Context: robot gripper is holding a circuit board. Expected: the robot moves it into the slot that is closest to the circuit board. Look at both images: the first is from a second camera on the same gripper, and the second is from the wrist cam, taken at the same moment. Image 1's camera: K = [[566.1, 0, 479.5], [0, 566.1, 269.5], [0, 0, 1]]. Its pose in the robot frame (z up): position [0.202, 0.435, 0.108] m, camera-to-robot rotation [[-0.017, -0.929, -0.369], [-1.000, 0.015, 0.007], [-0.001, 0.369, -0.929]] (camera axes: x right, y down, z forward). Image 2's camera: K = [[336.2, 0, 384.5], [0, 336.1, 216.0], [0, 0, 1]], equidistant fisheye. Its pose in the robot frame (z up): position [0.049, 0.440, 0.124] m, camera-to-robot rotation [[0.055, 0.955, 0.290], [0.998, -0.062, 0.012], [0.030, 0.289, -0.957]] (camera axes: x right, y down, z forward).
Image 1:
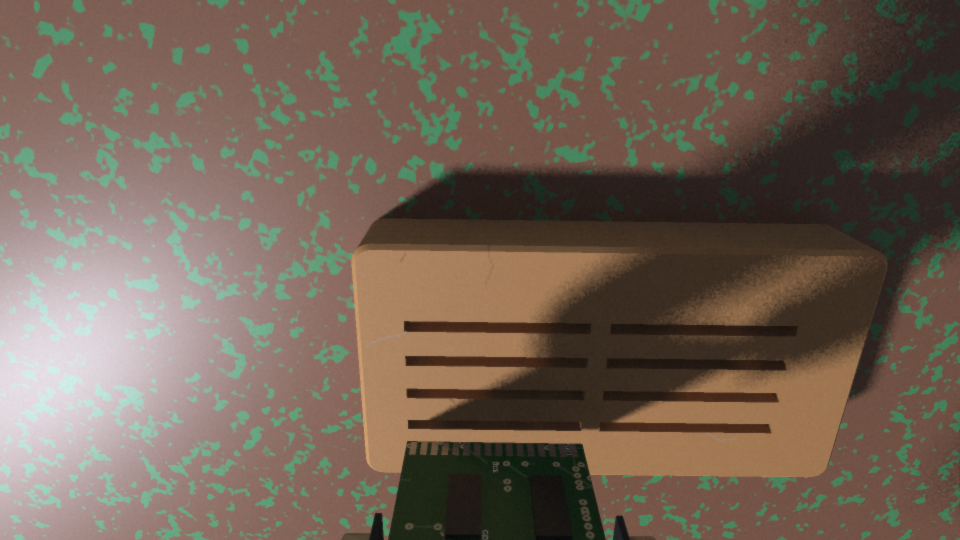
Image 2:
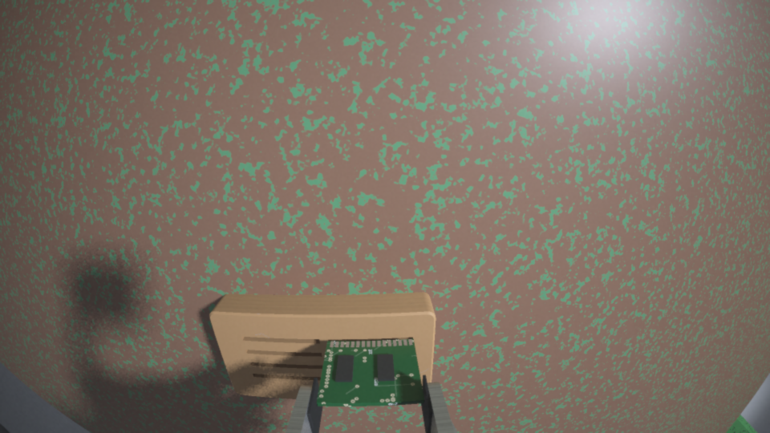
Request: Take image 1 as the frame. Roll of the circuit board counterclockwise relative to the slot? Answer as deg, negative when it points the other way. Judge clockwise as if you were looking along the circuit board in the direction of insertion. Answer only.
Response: 0
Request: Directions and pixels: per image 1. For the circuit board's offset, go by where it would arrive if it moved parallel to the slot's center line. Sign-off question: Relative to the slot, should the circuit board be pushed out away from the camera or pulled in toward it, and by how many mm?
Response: In toward the camera, 2.0 mm
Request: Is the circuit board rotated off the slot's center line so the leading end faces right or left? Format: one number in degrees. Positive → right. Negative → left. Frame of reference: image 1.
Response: 0
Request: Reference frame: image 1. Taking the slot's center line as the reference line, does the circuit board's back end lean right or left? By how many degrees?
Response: 0°
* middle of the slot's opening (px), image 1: (494, 425)
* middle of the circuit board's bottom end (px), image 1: (494, 445)
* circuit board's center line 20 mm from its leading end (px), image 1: (496, 528)
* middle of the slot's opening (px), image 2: (370, 340)
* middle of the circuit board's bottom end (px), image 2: (370, 342)
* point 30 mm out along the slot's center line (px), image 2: (370, 395)
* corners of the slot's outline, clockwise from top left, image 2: (328, 339), (413, 337), (413, 341), (328, 343)
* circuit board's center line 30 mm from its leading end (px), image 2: (370, 398)
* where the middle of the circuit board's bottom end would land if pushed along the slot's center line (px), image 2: (370, 336)
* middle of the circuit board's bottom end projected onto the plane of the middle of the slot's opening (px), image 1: (494, 434)
